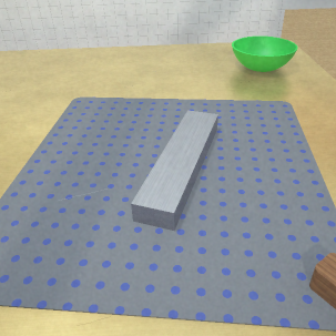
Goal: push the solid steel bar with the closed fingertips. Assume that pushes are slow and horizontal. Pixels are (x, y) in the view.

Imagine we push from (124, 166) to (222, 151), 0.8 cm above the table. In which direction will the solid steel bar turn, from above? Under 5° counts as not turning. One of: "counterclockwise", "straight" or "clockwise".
clockwise
